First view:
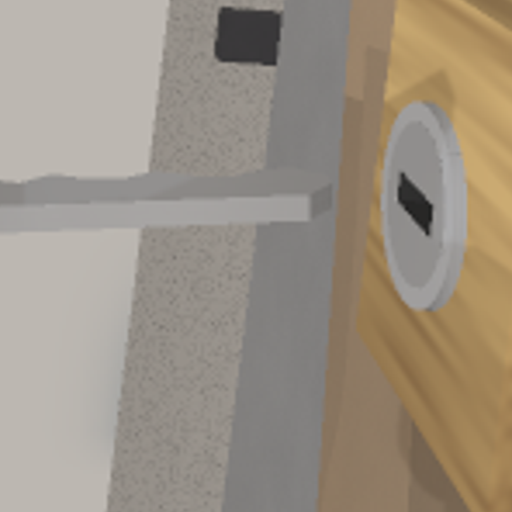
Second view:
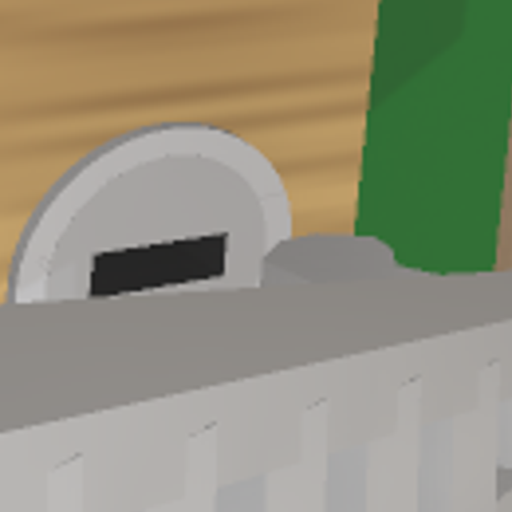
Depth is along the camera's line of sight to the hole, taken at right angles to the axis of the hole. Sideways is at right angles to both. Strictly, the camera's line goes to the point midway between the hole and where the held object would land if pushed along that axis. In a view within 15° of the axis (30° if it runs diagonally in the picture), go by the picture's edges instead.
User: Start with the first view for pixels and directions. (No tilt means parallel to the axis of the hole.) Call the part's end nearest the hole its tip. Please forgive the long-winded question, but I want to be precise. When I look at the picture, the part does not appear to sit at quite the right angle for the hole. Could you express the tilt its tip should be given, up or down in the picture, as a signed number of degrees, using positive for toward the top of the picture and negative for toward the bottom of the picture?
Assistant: -5°

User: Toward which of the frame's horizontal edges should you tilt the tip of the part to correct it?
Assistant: Toward the bottom edge

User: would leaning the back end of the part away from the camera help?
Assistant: no

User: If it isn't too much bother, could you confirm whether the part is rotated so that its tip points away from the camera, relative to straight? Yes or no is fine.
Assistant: No

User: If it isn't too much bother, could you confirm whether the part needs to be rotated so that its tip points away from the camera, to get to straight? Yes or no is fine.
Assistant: Yes

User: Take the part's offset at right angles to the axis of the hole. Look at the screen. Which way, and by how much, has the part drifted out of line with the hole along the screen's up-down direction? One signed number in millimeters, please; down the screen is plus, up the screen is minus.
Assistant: -1 mm

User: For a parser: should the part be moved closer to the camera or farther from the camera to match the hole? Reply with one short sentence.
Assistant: It should be moved closer to the camera.

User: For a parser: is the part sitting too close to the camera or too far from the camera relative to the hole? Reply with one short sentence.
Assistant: It is too far from the camera.

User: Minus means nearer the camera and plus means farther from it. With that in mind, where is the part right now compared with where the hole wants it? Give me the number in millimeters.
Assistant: +6 mm
